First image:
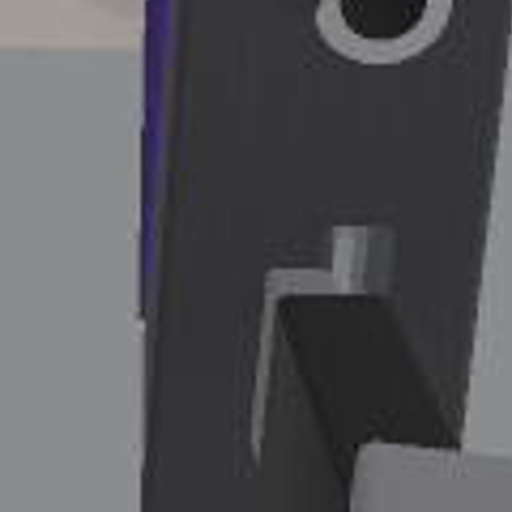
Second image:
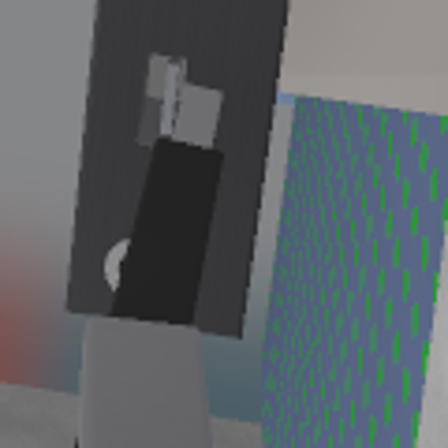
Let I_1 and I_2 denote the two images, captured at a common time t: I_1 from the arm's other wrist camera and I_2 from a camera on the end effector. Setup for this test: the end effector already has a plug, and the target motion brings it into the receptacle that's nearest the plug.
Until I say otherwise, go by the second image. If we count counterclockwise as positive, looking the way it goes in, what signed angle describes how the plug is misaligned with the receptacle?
-3°
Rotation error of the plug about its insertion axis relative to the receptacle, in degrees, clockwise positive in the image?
+3
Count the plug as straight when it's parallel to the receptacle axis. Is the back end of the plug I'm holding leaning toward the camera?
No.
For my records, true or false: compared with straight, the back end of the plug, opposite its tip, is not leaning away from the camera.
False
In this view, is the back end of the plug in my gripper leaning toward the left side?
Yes
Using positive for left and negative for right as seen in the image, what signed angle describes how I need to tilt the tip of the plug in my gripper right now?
4°
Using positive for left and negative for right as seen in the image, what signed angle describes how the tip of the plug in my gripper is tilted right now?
-4°
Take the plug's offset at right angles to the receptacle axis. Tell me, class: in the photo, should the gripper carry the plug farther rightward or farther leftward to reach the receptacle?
It should carry it farther leftward.
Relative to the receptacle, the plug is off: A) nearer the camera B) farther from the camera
A
